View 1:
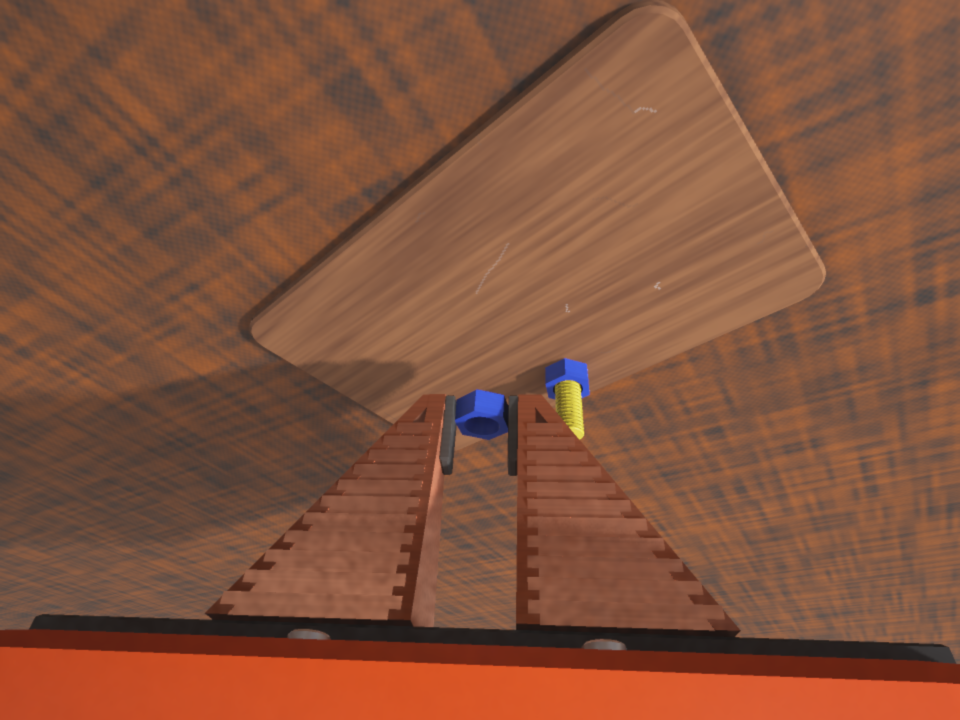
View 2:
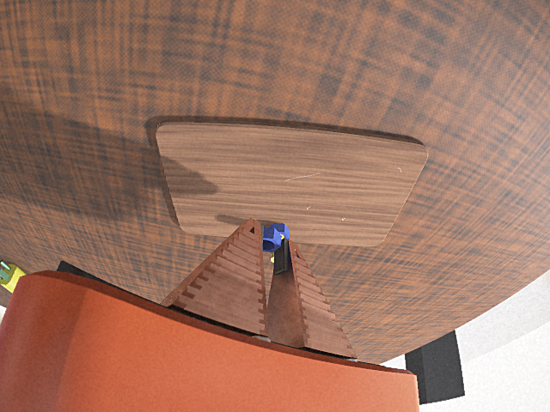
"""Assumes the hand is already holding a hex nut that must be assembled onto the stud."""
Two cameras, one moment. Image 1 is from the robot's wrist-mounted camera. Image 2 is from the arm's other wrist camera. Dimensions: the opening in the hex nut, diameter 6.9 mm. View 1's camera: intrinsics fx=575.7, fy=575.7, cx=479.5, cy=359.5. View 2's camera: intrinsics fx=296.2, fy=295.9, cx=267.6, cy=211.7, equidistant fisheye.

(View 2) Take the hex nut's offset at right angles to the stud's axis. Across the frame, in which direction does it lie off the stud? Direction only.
left
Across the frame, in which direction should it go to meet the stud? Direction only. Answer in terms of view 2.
right
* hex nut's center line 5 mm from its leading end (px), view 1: (481, 425)
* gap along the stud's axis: 2.3 mm
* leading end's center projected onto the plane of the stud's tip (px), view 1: (484, 394)
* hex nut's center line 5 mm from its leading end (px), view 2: (266, 244)
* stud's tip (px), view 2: (276, 260)
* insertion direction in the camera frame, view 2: [0.06, -0.76, 0.65]
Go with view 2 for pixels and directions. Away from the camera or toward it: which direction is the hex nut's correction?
Away from the camera.
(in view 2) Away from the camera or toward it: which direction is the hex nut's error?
Toward the camera.
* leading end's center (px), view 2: (267, 234)
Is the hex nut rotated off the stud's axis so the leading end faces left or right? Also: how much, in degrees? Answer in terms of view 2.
3° right
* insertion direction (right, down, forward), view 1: [0.05, -0.76, 0.64]
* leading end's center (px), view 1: (483, 403)
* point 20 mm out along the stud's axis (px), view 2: (274, 300)
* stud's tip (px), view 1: (570, 435)
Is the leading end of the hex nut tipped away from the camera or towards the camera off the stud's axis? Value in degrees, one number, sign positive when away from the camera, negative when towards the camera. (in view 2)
-2
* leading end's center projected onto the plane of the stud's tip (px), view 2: (267, 229)
